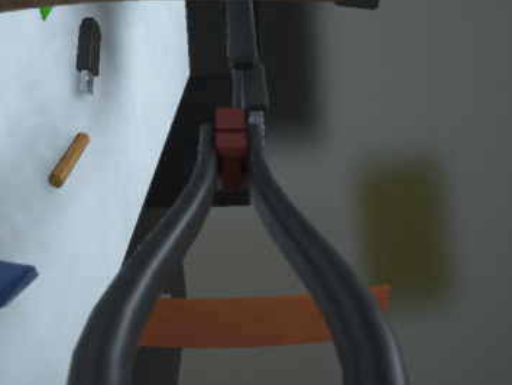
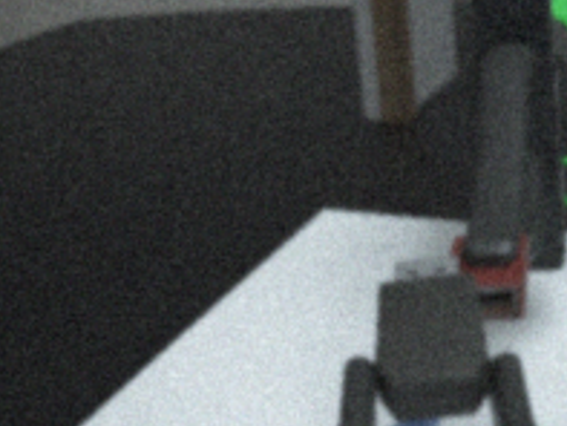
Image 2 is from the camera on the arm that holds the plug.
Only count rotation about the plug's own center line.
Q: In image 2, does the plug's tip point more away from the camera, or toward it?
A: away
